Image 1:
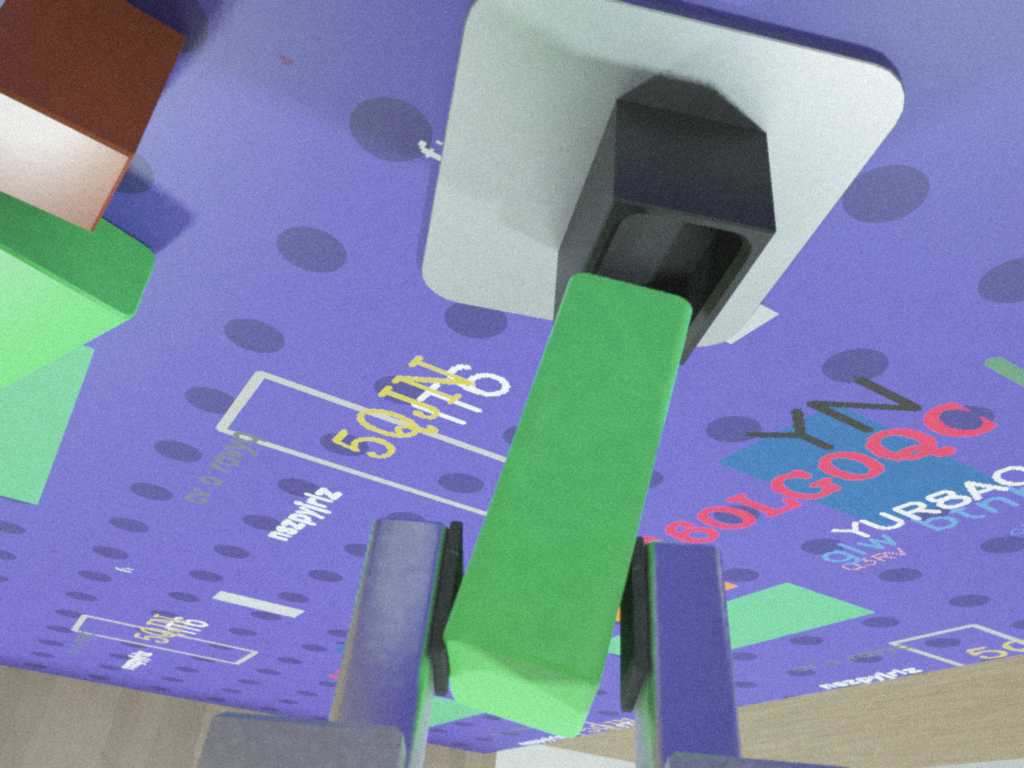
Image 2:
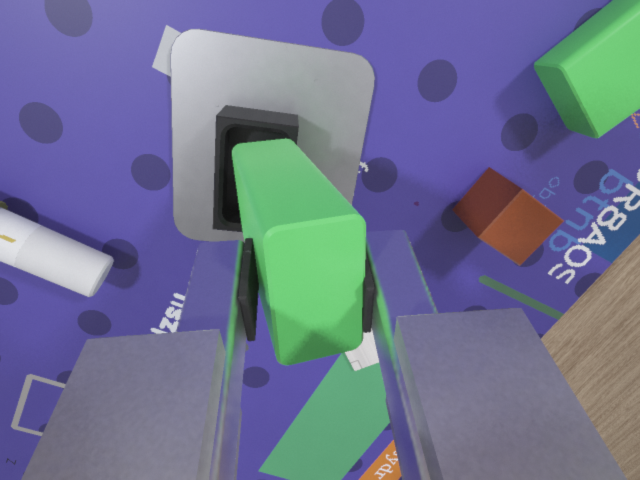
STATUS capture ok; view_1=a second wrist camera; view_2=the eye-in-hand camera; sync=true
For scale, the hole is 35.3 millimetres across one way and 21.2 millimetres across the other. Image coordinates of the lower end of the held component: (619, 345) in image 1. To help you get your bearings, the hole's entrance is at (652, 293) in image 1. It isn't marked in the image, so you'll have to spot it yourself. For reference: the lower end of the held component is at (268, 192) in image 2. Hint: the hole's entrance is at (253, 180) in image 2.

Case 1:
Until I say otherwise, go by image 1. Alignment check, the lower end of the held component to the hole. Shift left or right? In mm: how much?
Right, 5.7 mm
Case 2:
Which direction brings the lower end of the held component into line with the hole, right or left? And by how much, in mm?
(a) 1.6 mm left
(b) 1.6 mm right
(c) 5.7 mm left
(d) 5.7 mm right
d
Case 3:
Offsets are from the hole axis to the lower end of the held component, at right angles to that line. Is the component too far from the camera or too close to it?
Too close to the camera, by 1.0 mm.
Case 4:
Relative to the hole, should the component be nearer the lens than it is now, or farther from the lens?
Farther
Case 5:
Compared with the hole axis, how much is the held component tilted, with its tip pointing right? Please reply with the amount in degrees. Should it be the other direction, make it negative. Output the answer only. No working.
12.1
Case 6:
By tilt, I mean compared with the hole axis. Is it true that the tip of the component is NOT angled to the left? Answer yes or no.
yes
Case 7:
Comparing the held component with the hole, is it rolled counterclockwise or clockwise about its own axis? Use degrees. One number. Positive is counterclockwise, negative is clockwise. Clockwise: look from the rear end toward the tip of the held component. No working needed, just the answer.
10.4
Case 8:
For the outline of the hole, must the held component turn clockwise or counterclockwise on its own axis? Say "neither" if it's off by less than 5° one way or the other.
Clockwise
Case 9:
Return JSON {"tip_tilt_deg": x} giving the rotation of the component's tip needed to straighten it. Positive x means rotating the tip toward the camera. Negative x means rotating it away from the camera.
{"tip_tilt_deg": 3.4}
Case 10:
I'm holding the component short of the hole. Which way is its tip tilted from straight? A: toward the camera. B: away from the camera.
B
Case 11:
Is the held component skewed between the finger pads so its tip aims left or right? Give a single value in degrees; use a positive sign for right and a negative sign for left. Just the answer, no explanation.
12.4
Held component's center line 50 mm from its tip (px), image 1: (538, 618)
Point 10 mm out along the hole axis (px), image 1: (652, 339)
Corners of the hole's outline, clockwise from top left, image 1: (626, 215), (750, 241), (674, 356), (570, 336)
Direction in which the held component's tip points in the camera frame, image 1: [0.29, -0.80, 0.53]
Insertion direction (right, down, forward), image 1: [0.08, -0.85, 0.52]
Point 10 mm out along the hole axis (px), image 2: (251, 190)
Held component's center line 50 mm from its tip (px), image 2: (306, 270)
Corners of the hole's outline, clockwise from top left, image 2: (224, 126), (288, 134), (278, 228), (221, 223)
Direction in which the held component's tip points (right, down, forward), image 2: [-0.28, -0.45, 0.85]
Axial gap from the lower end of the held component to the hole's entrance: 12.0 mm
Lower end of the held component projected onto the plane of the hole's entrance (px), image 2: (269, 180)
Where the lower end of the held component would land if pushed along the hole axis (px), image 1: (620, 290)
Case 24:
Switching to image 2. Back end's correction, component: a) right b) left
b
